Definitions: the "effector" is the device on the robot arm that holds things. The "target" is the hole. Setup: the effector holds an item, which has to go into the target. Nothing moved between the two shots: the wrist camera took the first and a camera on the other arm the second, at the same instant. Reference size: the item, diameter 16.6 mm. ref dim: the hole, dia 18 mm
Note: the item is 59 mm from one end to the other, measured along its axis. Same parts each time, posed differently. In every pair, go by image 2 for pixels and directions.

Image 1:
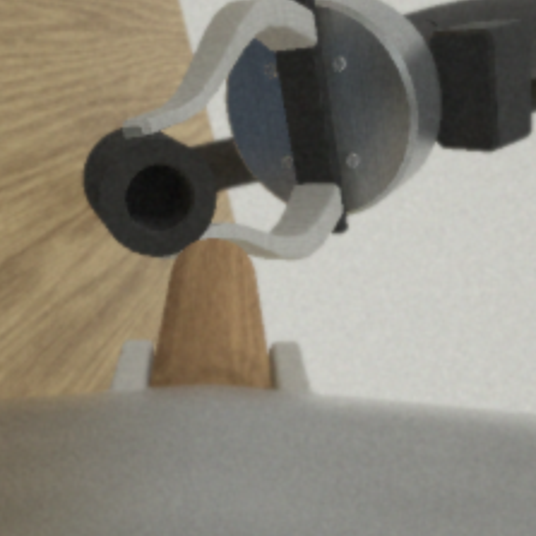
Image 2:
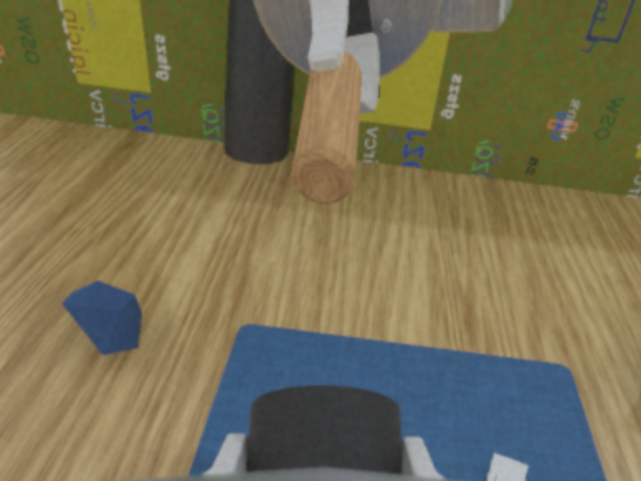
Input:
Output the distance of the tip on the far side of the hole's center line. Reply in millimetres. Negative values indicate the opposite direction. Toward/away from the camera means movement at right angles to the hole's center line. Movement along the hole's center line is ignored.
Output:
4.4

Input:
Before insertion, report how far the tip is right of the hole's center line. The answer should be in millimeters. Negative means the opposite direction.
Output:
-2.0

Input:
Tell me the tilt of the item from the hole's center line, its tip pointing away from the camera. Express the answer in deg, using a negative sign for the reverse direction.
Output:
-16.1

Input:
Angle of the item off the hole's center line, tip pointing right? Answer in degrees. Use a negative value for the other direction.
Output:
-3.3

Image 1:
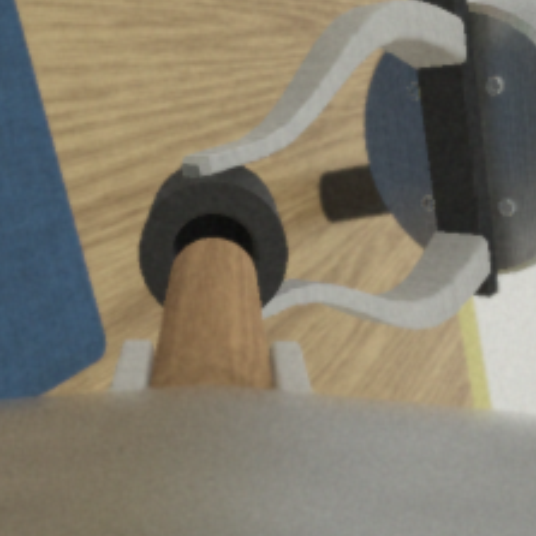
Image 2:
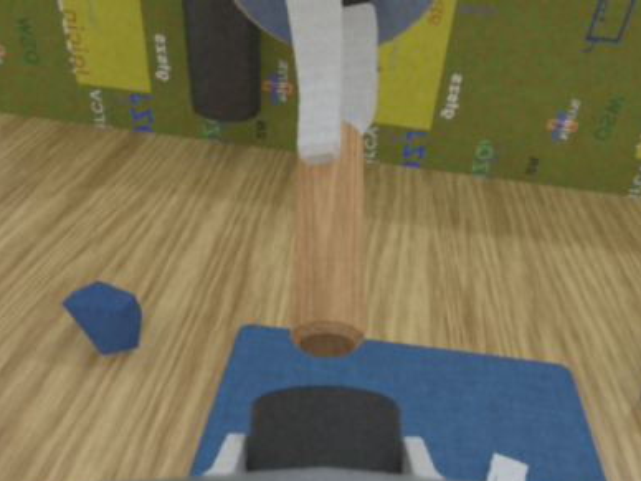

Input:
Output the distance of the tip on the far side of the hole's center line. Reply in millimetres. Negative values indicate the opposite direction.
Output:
0.0

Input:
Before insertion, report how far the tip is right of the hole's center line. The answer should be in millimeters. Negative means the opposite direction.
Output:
0.0

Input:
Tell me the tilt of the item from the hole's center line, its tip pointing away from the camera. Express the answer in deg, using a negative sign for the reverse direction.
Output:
0.0

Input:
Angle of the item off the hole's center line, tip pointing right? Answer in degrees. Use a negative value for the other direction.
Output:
0.0
